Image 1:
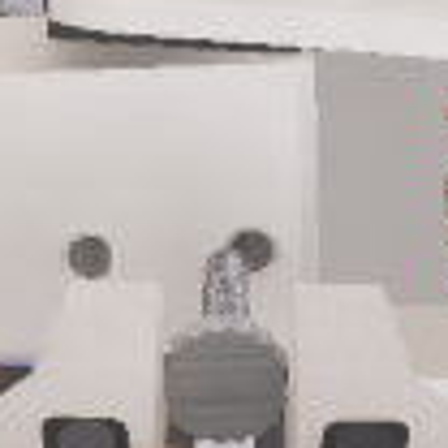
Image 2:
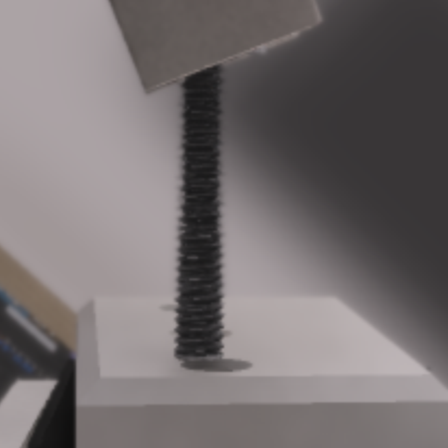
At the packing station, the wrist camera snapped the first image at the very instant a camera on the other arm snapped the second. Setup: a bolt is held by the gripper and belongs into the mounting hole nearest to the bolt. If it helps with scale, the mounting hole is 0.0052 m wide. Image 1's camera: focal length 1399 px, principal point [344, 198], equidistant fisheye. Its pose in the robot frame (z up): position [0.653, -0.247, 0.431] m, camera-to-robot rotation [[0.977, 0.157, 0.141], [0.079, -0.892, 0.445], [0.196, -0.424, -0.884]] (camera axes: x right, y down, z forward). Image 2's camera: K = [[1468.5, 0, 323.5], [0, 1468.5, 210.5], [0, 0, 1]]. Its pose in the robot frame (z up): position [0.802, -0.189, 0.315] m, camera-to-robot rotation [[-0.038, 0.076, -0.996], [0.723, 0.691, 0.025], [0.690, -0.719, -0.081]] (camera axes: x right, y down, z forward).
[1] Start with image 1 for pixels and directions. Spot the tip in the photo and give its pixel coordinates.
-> [226, 267]
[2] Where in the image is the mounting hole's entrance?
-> [251, 254]
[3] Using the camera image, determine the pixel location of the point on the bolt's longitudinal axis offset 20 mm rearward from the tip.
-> [225, 335]
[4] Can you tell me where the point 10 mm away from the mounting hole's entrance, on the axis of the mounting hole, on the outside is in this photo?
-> [254, 284]
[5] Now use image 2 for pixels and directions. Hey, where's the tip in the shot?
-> [199, 357]
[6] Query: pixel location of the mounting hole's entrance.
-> [216, 365]
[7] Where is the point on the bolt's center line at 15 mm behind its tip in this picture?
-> [200, 200]
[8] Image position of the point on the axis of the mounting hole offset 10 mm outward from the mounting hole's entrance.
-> [218, 259]
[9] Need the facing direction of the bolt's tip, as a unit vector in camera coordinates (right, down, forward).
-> [-0.02, 1.00, 0.06]
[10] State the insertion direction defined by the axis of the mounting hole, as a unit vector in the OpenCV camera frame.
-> [-0.02, 1.00, 0.08]
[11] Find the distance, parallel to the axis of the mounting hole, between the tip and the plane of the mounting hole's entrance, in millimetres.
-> 0 mm
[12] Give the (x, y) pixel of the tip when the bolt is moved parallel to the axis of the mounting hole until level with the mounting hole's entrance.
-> [198, 359]
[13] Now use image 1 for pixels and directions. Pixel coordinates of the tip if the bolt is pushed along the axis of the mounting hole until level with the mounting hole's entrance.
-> [226, 266]
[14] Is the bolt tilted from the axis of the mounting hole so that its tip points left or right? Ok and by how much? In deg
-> 1° right
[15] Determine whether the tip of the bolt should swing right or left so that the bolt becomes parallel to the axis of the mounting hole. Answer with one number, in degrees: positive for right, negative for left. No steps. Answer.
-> -1
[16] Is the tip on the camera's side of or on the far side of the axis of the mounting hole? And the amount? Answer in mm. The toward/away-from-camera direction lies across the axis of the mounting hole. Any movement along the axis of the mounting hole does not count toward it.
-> 1 mm to the far side
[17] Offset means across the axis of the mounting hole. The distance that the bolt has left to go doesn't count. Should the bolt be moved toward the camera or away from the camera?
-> toward the camera
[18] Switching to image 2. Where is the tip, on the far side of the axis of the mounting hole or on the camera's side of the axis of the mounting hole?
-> far side
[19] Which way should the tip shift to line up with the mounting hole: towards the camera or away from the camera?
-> towards
